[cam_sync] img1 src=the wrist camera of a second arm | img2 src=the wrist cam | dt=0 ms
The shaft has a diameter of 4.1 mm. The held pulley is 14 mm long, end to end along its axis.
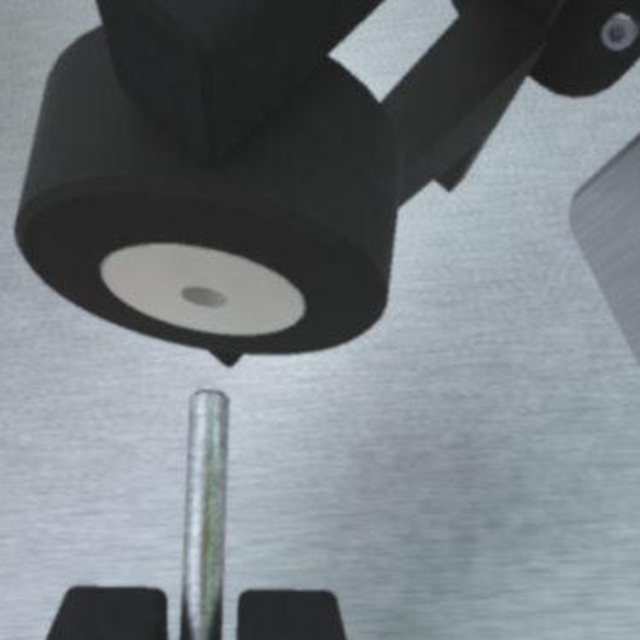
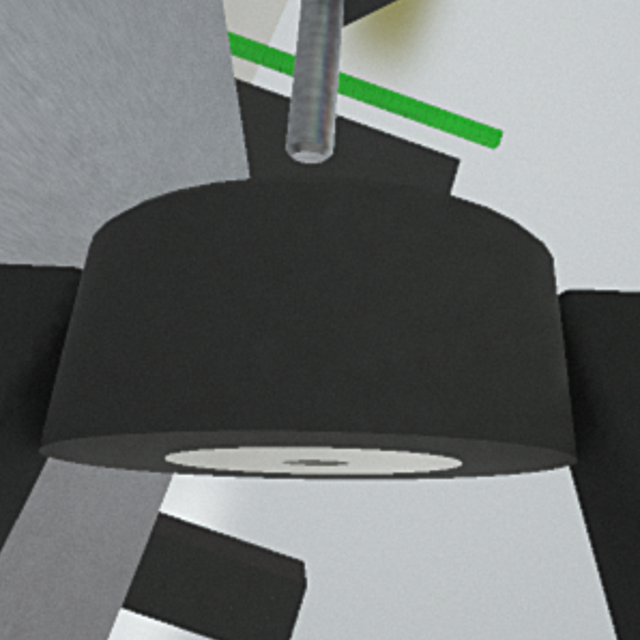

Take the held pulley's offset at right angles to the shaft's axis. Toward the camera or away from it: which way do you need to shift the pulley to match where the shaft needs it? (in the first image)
Away

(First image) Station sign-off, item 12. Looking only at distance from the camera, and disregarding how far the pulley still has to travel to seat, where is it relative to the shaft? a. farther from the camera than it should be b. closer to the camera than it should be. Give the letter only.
b

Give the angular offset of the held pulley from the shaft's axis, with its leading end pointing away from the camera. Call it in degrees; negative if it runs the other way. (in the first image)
1

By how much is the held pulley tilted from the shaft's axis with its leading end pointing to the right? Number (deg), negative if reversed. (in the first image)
-7

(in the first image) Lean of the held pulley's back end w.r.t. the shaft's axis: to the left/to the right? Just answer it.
Right
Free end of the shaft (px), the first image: (209, 392)
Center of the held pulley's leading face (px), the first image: (204, 297)
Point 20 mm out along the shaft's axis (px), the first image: (216, 212)
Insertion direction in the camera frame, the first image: [-0.02, 0.99, -0.16]
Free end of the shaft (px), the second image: (308, 157)
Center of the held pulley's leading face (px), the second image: (327, 268)
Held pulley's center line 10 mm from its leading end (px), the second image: (319, 401)
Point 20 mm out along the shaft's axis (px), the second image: (286, 412)
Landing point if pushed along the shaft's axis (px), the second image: (335, 161)
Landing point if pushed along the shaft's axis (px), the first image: (200, 386)

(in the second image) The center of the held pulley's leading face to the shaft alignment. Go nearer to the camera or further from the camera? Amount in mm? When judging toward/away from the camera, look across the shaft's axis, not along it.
0.6 mm nearer

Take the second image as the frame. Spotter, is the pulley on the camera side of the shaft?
No
